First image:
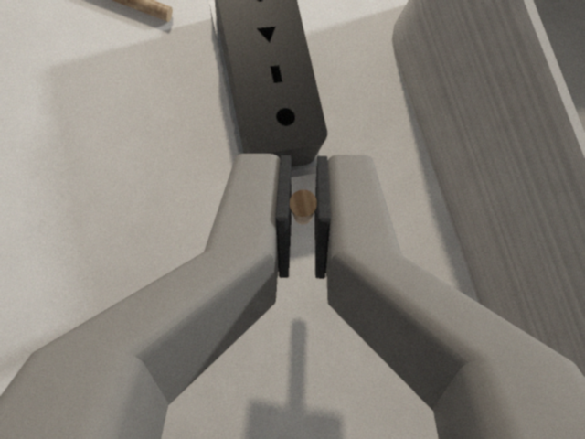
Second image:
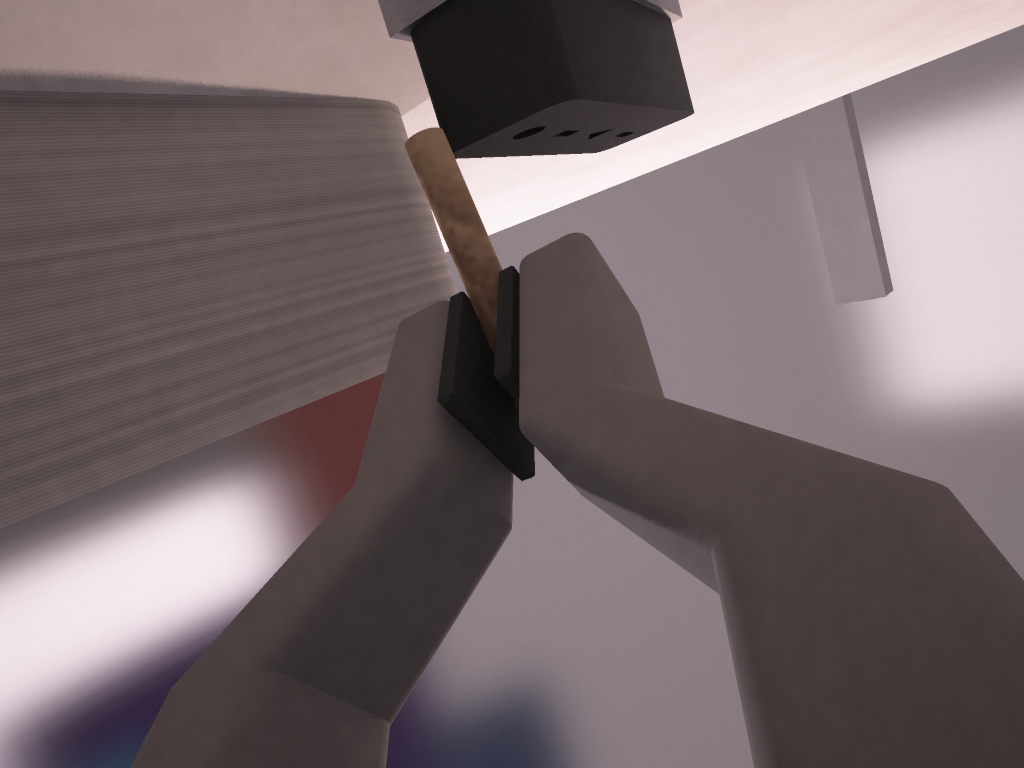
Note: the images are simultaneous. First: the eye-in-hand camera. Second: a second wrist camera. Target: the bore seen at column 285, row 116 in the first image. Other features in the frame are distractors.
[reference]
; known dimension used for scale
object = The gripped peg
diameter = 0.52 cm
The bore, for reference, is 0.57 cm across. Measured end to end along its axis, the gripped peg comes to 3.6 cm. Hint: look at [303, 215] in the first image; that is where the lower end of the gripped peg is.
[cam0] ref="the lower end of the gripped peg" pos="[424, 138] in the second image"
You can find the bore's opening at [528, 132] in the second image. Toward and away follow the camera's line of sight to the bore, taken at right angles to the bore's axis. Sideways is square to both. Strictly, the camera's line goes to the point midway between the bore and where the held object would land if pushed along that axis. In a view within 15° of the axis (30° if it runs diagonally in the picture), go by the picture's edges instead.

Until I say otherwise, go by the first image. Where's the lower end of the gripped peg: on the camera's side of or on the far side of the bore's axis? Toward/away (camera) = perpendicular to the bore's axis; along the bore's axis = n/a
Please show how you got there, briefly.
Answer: The first image: tip at [303, 215], bore at [285, 116]
The second image: tip at [424, 138], bore at [528, 132]
Let g be the gap along the axis, d the offset away from the first image's camera, and s the offset to the right in the first image
s ≈ 16.2 mm
In the first image it looks -24.2 mm out along the axis: 0.42 g + 0.9 d - 0.15 s = -24.2
In the second image it looks -3.4 mm out along the axis: 0.98 g + 0.18 d - 0.02 s = -3.4
Solving: g = 1.4 mm, d = -24.9 mm
So: camera's side
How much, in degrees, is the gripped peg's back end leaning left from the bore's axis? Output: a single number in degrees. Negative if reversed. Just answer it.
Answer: 6
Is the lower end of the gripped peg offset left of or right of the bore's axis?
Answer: right
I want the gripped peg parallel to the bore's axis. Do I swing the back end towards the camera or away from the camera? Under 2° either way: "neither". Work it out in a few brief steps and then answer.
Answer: If it were straight, the gripped peg would be seen about 13° from end-on
It's seen about 4° from end-on
Its back end leans 13 - 4 = 9° towards the camera, so its tip points away from the camera
So: away
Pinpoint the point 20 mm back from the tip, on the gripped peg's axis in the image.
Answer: [303, 209]
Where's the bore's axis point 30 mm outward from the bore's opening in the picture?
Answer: [301, 60]
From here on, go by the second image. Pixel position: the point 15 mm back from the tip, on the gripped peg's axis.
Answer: [471, 248]
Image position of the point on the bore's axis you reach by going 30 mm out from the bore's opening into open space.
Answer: [580, 310]
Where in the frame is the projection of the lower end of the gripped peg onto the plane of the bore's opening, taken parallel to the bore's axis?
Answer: [420, 126]
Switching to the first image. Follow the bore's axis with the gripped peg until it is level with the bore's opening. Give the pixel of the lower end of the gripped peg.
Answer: [302, 216]
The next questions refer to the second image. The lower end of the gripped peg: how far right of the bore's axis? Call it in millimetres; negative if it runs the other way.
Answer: -14.4
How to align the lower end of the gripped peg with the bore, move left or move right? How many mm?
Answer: right, 14.4 mm
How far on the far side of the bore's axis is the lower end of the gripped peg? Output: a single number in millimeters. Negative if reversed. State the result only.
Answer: -26.1
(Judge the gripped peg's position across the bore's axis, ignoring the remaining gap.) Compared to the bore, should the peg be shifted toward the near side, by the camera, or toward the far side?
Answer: Toward the far side, 26.1 mm.
